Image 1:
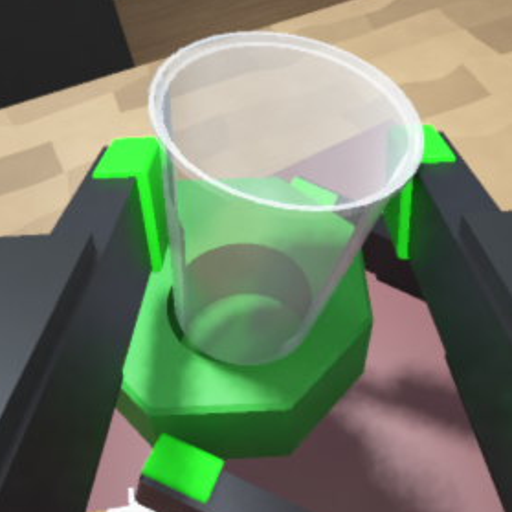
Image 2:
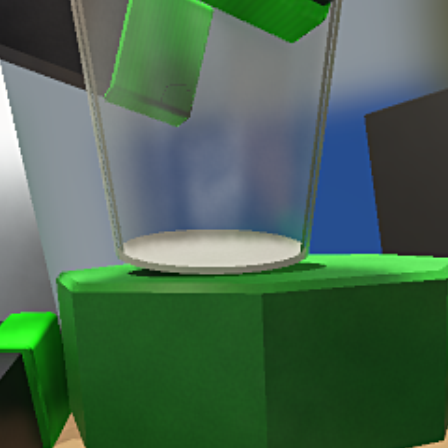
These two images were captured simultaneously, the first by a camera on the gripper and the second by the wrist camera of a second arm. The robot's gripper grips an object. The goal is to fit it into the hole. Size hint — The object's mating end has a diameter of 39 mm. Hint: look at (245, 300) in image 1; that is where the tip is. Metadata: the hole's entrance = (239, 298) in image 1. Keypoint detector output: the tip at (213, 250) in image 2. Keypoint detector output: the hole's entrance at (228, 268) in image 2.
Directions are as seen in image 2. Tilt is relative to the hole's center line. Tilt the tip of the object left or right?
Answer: Right
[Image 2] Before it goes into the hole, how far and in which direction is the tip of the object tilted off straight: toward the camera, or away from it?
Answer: 10.1° away from the camera
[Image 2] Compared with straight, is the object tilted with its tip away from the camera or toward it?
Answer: It's tilted with its tip away from the camera.
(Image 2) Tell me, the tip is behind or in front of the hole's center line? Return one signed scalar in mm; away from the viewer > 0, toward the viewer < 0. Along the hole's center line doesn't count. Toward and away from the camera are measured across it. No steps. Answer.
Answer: -3.0
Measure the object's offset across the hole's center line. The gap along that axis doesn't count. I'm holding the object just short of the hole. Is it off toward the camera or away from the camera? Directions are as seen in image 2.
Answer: It's off toward the camera.
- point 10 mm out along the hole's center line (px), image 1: (237, 277)
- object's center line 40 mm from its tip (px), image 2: (209, 31)
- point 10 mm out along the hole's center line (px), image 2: (225, 220)
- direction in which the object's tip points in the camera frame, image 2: [-0.02, 0.93, 0.36]
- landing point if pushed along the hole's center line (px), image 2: (214, 269)
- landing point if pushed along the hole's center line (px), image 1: (246, 308)
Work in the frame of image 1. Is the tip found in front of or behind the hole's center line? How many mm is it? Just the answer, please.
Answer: in front, 3.8 mm
